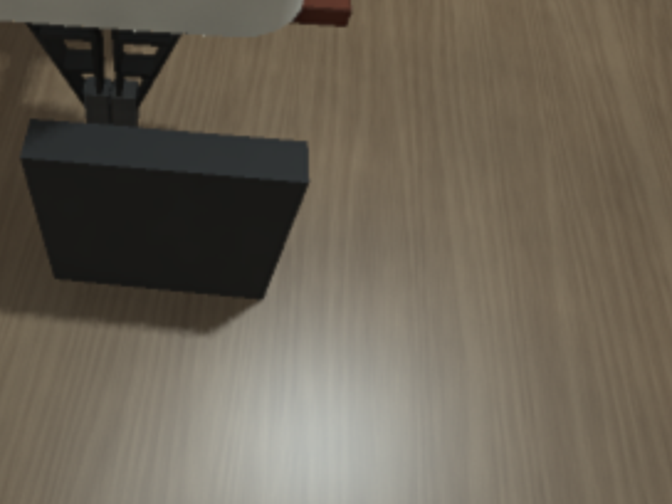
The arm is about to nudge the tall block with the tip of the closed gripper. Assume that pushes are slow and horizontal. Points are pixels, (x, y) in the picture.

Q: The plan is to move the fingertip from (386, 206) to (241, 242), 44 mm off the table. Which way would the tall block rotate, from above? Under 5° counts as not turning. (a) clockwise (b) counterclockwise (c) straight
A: a
